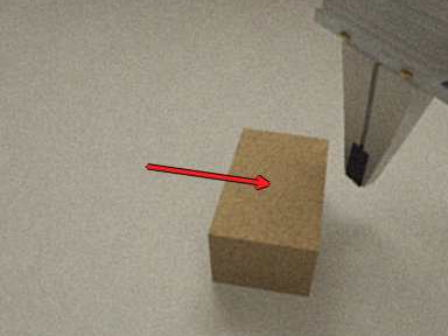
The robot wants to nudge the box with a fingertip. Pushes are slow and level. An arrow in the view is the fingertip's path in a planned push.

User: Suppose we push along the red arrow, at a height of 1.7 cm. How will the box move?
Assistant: It slides, and turns clockwise by about 25° (seen from above).

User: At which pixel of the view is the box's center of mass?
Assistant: (273, 206)

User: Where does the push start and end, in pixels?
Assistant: From (148, 166) to (267, 183)
